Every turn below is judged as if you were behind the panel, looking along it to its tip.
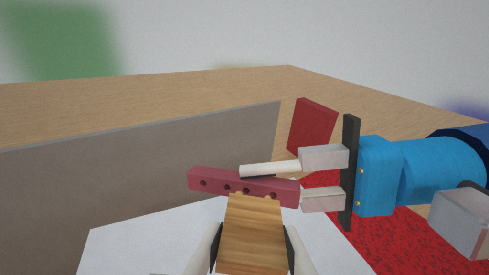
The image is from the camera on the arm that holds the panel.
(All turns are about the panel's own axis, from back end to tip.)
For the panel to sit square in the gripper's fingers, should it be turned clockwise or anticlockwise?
Anticlockwise
